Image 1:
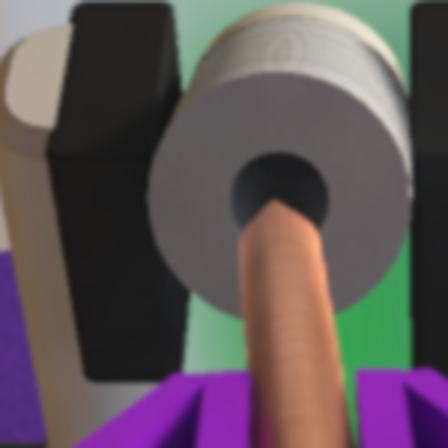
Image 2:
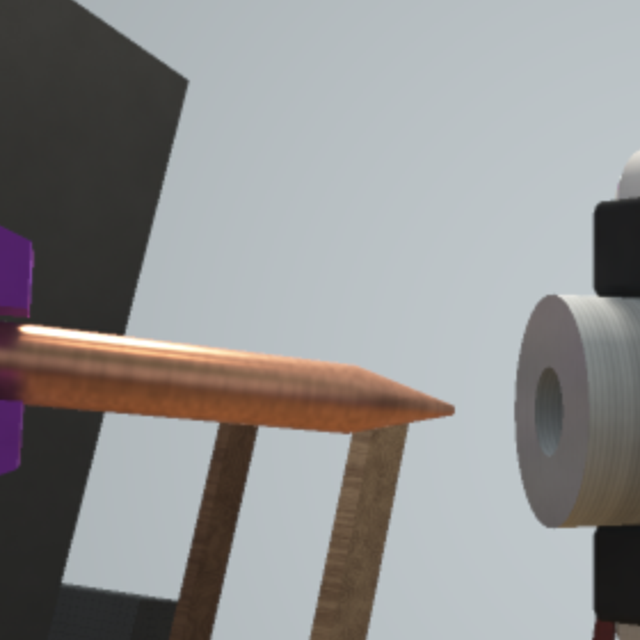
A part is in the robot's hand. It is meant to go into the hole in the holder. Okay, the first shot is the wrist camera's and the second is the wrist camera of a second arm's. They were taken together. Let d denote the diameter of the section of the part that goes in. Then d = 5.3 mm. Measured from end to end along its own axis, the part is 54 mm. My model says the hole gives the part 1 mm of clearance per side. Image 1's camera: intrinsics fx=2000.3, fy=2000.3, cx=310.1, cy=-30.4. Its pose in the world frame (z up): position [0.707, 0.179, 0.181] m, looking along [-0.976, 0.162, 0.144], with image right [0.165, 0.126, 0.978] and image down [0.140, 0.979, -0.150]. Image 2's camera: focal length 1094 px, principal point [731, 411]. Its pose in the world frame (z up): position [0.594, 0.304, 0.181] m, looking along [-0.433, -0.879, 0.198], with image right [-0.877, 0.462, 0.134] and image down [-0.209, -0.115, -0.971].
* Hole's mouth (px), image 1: [279, 200]
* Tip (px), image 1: [273, 205]
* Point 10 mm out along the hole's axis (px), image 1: [270, 242]
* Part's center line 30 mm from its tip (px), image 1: [297, 403]
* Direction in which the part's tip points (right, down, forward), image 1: [-0.06, -0.24, 0.97]
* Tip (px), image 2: [453, 410]
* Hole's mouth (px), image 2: [548, 411]
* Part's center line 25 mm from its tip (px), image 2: [91, 371]
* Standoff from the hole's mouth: 7.3 mm
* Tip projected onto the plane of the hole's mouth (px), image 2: [541, 410]
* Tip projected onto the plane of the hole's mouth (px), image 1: [280, 176]
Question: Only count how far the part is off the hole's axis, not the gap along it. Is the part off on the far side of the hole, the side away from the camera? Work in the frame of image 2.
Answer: Yes
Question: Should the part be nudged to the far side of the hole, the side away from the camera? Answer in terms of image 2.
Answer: No
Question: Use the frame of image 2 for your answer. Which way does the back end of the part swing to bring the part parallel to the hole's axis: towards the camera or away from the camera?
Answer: Away
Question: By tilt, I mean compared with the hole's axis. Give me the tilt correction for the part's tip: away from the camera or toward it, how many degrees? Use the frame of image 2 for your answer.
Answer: Toward the camera, 4°
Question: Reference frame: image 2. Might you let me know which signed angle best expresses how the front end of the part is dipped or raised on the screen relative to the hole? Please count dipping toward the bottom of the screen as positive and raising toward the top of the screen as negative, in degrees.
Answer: +6°
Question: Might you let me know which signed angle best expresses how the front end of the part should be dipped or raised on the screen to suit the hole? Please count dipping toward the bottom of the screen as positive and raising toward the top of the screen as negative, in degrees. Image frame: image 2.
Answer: -6°
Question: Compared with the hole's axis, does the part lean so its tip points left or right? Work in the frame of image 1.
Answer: Left
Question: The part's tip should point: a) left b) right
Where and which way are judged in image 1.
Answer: b
